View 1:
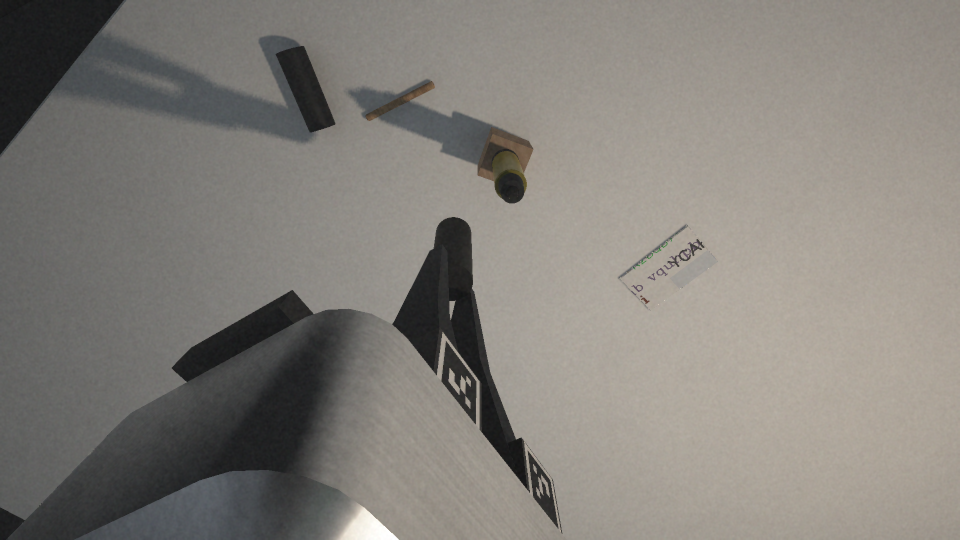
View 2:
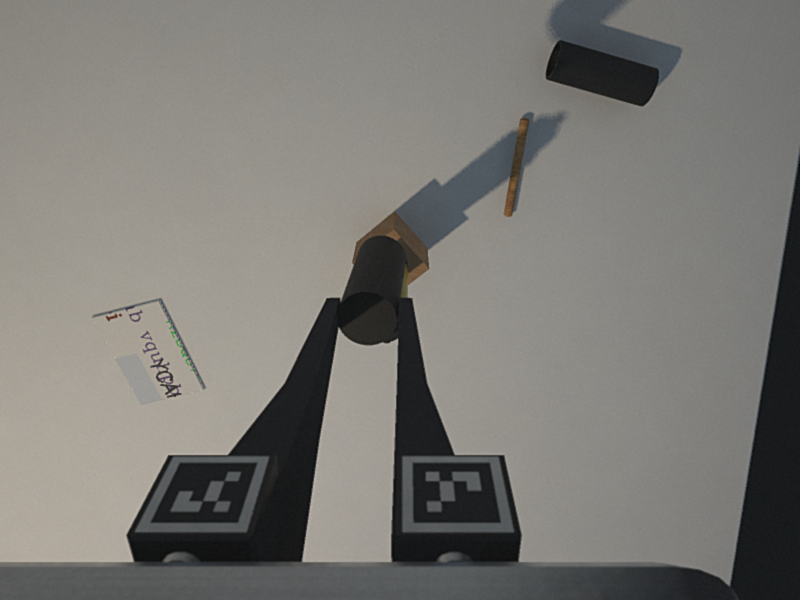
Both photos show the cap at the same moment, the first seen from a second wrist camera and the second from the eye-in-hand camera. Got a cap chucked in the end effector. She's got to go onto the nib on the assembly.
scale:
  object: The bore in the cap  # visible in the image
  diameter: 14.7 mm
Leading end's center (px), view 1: (453, 233)
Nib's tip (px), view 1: (513, 196)
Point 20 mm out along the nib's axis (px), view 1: (516, 210)
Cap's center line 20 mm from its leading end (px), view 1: (452, 251)
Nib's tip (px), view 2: (386, 339)
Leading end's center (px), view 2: (381, 258)
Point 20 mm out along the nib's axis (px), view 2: (385, 367)
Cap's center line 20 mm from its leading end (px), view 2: (376, 280)
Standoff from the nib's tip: 1.2 mm
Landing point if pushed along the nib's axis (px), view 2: (382, 256)
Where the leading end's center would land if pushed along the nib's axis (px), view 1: (453, 232)
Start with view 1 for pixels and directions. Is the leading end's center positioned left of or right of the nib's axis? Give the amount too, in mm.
Left, 29.9 mm
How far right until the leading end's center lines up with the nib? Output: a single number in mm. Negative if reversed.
29.9
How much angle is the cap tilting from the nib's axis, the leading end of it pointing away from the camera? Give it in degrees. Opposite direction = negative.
-3
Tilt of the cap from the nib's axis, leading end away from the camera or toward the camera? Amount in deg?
Toward, 3 deg
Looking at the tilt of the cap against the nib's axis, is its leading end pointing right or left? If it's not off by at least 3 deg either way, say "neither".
neither
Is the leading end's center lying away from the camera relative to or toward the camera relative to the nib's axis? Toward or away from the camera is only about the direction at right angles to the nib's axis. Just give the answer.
Away
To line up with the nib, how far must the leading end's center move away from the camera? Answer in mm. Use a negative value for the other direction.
-17.4
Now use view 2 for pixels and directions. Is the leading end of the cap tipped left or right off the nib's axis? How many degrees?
Right, 3 deg
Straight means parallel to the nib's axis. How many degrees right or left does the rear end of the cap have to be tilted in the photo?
3° right.
